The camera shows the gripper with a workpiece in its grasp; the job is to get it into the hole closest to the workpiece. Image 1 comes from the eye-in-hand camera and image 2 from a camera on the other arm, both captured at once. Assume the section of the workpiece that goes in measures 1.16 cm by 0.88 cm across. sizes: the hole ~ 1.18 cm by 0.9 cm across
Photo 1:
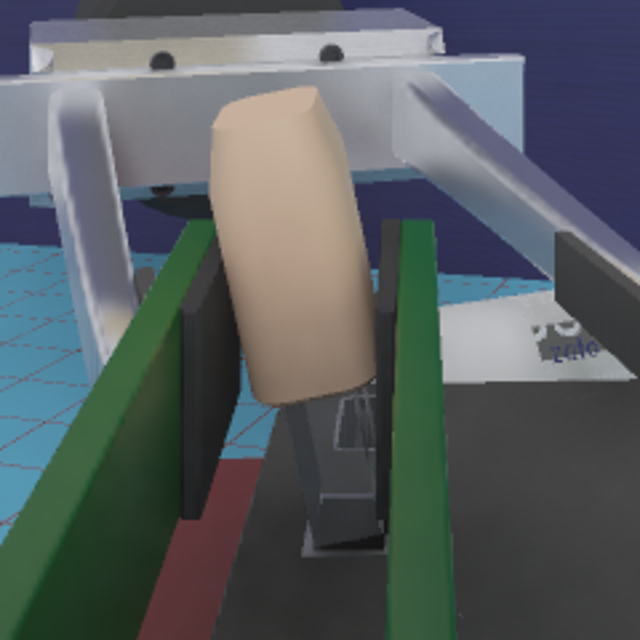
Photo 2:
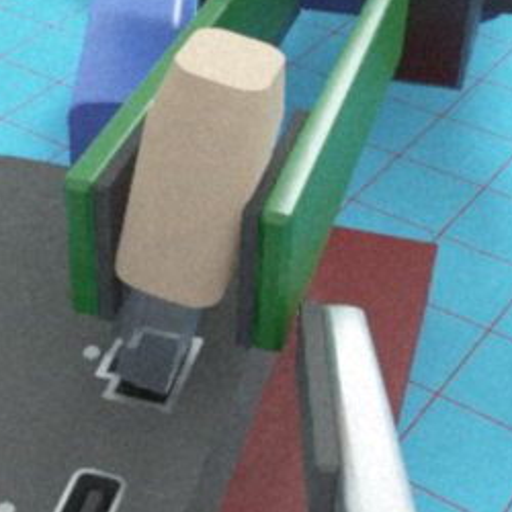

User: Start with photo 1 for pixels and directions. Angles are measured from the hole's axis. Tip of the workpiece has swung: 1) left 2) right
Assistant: 2
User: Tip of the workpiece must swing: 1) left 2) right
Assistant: 1
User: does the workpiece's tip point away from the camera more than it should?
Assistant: yes
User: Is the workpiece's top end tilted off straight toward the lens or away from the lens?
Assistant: Toward the lens, 7 degrees.
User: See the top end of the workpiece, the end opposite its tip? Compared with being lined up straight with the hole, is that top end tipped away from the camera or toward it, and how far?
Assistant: Toward the camera, 7 degrees.
